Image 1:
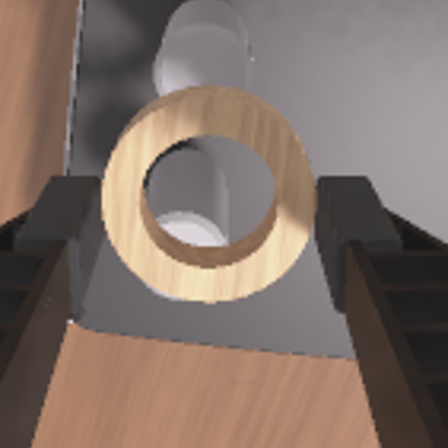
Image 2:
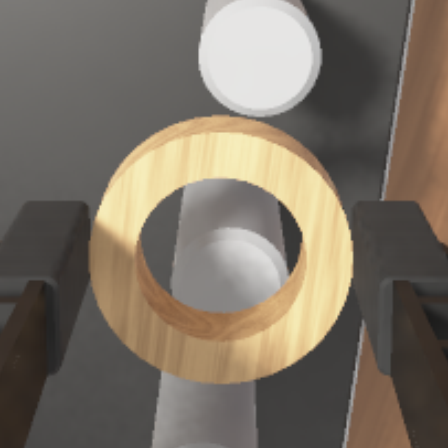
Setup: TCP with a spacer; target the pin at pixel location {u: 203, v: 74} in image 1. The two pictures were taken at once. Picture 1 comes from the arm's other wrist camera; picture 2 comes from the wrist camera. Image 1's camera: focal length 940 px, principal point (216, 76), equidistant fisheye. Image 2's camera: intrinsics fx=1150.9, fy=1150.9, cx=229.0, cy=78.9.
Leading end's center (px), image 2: (221, 236)
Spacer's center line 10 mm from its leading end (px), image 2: (220, 260)
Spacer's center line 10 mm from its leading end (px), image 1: (208, 203)
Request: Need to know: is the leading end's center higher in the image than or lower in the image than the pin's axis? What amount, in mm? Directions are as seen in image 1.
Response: Lower, 16 mm
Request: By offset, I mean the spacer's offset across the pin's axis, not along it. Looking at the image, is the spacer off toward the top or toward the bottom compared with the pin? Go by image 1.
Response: It's off toward the bottom of the image.
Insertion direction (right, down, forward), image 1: [0.00, -0.19, 0.98]
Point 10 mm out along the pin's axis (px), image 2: (230, 311)
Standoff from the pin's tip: 20 mm
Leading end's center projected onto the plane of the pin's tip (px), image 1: (210, 153)
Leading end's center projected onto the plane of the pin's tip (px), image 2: (222, 195)
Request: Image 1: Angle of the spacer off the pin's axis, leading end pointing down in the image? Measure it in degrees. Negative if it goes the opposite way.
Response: 0
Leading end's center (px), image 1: (209, 184)
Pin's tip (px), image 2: (230, 287)
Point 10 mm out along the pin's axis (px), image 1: (202, 84)
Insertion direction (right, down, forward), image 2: [0.00, -0.19, 0.98]
